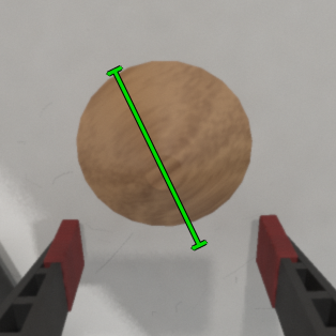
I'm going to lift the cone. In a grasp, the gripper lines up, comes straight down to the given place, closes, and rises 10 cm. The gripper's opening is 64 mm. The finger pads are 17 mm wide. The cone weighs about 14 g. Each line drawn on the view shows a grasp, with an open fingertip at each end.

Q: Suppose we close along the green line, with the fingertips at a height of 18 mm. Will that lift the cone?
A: No
